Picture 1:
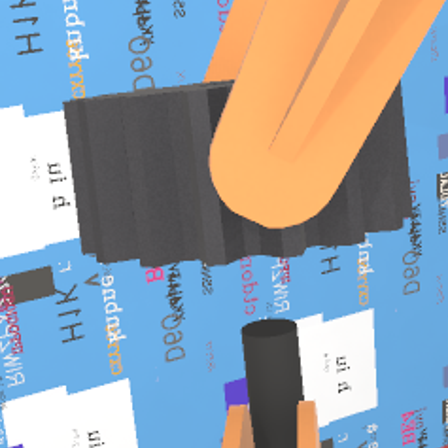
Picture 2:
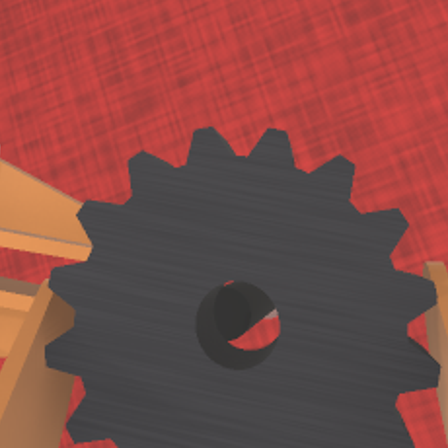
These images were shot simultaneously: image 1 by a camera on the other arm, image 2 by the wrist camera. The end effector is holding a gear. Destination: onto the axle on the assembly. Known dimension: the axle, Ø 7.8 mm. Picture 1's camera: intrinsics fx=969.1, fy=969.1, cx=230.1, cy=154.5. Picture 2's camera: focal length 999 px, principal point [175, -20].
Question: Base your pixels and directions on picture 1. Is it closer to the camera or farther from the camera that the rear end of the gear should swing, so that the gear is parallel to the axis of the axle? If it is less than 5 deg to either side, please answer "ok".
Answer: ok

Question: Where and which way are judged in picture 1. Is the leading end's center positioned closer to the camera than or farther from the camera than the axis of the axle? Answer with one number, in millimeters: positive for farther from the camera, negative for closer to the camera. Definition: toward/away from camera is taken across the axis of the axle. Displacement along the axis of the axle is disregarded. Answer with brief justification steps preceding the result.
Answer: Leading end at [246, 228], axle at [268, 327]
Gap along the axis ≈ 13.0 mm
Pushed straight on, it lands at [256, 317]
Its miss has a component of 11.6 px farther from the camera
Scale that way ≈ 2.27 px/mm
Offset = 11.6 / 2.27 = 5.1 mm
Answer: 5.1

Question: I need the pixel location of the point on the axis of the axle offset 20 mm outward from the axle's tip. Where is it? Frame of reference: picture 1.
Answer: [254, 185]

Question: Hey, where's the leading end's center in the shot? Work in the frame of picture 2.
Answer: [249, 311]

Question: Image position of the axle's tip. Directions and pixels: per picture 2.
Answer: [225, 313]

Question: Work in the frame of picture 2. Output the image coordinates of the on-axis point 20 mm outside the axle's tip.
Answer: [203, 326]

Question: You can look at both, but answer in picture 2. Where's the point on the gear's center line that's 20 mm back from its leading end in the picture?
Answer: [237, 324]

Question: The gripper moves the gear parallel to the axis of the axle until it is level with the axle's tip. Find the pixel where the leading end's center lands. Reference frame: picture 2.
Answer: [259, 305]

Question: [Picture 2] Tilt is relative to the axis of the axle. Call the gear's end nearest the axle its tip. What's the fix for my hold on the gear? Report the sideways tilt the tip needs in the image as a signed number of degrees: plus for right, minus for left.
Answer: 3°
